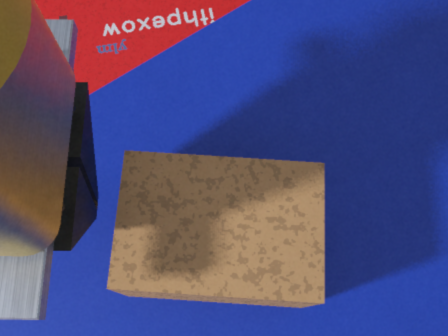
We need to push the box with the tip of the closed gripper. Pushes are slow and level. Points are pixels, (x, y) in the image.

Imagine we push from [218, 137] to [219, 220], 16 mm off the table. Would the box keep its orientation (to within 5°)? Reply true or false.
true

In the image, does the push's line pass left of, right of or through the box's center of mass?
Through it

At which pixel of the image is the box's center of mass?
[218, 234]

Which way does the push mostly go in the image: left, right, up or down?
down
